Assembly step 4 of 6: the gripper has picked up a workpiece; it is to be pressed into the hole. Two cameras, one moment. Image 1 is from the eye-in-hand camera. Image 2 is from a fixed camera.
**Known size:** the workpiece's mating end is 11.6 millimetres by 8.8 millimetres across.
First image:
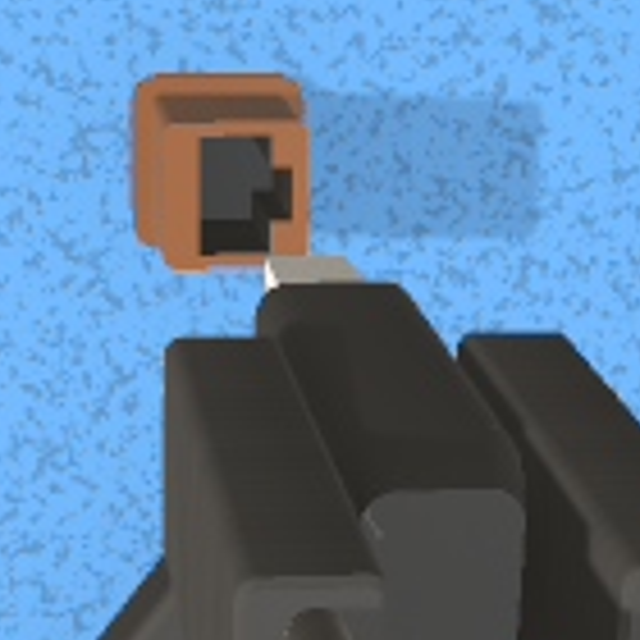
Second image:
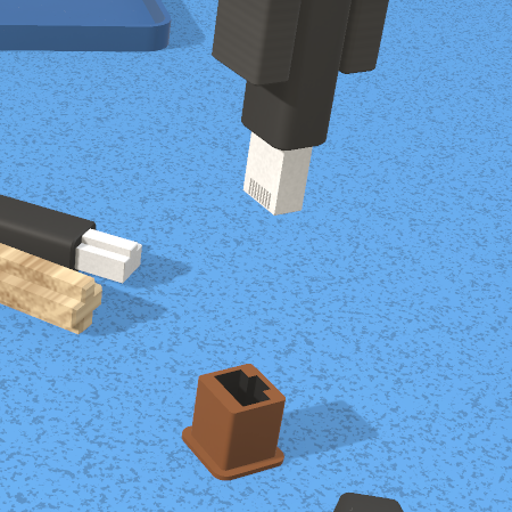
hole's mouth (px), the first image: (235, 195)
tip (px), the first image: (303, 325)
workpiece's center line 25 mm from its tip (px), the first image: (354, 424)
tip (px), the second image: (271, 200)
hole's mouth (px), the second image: (241, 387)
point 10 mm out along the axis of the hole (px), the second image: (247, 350)
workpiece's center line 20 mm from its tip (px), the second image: (286, 109)
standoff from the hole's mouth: 46.7 mm
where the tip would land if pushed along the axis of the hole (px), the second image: (242, 387)
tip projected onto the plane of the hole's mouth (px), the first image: (235, 195)
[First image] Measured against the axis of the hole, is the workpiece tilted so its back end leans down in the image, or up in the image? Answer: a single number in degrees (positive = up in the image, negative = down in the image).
0
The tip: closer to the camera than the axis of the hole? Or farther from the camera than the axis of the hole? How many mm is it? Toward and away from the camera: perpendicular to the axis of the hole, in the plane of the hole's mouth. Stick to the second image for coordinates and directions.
0.0 mm
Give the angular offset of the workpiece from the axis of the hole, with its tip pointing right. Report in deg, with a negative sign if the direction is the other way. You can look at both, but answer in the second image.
0
